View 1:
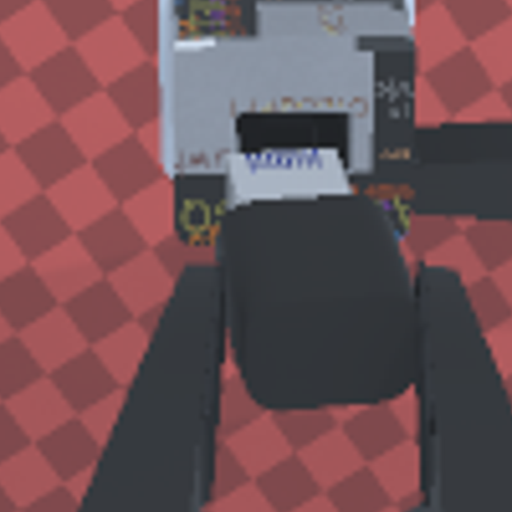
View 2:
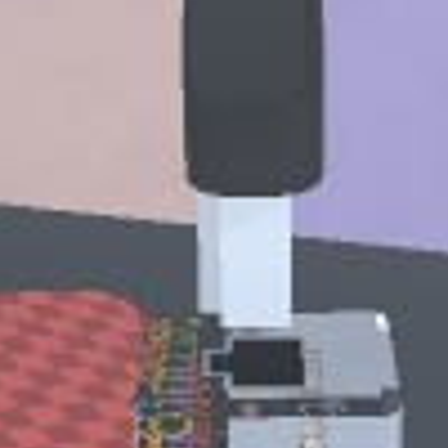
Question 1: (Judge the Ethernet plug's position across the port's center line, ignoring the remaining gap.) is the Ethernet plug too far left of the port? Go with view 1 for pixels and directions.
yes

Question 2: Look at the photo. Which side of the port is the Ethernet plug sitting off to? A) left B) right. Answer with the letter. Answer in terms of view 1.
A

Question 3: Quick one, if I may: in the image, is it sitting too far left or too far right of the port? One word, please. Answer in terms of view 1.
left

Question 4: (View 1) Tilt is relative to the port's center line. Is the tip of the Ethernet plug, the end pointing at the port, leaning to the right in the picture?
No

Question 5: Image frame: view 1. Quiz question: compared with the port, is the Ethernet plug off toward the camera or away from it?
Away from it

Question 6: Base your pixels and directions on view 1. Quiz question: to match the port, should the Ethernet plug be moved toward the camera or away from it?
Toward it

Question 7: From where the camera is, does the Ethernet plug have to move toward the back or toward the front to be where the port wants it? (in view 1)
front
